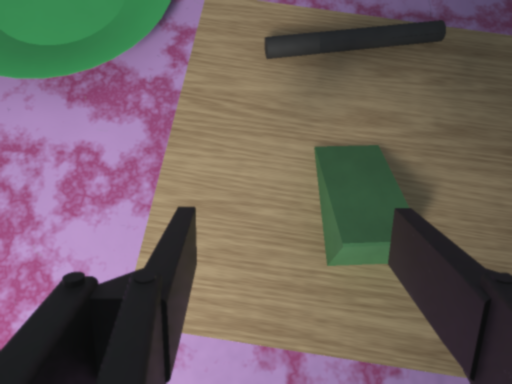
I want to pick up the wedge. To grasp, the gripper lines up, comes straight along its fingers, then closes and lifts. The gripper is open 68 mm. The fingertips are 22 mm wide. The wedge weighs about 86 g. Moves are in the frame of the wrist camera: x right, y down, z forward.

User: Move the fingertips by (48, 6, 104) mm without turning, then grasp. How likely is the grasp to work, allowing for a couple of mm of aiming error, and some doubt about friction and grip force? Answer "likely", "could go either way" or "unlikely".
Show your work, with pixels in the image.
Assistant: Open fingertips: (302, 228) and (416, 229)
Their height above the table: 27 mm
Way in: clear.
The fingers overlap it by 24 mm from their tips.
Width at the pads: 46 mm
Once gripped, the pads press on it head-on.
Weight: about 86 g
Center of mass: (362, 212)
The pads can hold that.
Answer: likely

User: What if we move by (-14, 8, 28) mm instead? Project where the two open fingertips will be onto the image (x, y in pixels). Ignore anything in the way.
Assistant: (171, 249) and (335, 249)

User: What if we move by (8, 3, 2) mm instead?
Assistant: (220, 243) and (412, 244)
